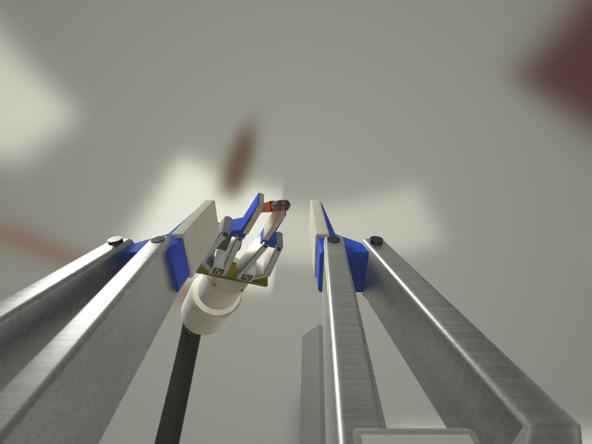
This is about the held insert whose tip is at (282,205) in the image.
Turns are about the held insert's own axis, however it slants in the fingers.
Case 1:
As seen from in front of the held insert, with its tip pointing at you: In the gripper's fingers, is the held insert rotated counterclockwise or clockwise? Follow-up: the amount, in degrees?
Counterclockwise, 19.8°

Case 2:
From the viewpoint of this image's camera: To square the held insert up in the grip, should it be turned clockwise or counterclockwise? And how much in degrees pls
Clockwise, 19.8°

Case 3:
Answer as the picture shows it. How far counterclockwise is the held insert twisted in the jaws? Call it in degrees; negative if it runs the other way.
19.8
